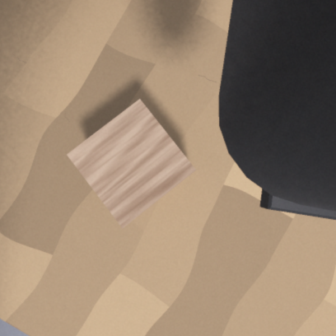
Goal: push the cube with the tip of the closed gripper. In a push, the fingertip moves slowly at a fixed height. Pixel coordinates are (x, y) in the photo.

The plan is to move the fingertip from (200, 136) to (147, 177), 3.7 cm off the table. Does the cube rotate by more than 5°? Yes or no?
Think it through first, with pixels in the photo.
In the photo, it goes mostly left.
The center of mass is at (137, 164).
The push's line passes below the center of mass.
Pushing left, below the center of mass, turns it clockwise.
Answer: Yes
